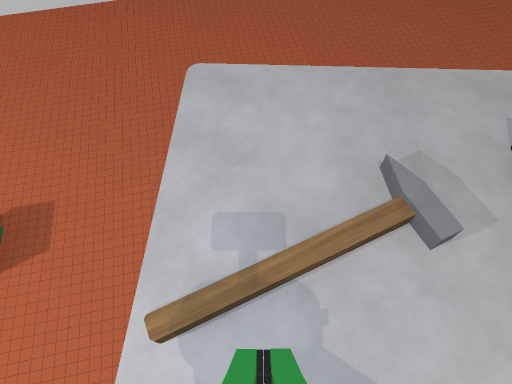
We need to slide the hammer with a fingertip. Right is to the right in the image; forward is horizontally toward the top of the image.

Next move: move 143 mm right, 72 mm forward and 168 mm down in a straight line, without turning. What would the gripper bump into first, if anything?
The table
